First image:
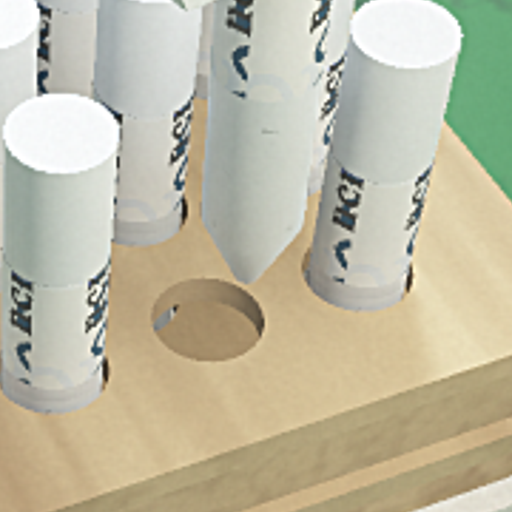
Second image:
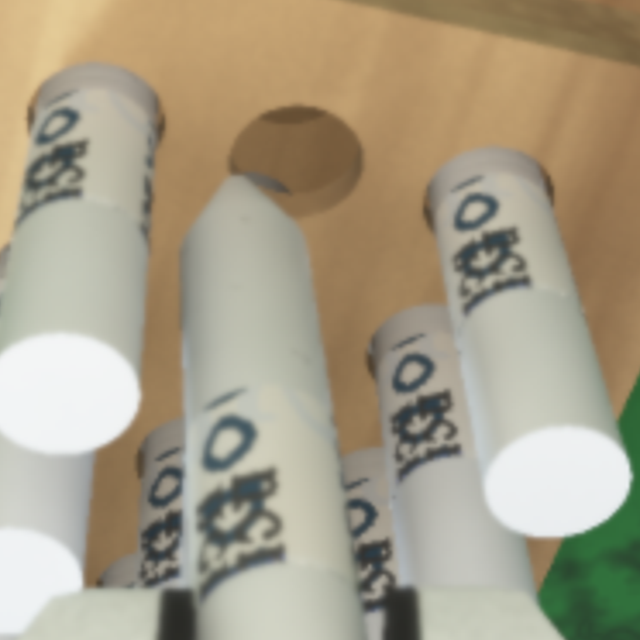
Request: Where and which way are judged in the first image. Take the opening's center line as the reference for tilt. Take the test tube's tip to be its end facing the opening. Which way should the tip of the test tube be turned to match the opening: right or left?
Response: Left
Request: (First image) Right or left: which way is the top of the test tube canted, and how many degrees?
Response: Left, 2 degrees
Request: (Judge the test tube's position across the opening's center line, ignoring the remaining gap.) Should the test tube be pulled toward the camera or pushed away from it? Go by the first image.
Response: pulled
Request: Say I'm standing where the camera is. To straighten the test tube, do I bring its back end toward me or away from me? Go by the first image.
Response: Away
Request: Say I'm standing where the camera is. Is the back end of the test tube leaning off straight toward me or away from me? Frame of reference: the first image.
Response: Toward
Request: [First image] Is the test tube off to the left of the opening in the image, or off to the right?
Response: It's off to the right.
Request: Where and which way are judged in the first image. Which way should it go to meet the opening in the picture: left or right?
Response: Left
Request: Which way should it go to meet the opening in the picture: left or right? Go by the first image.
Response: Left
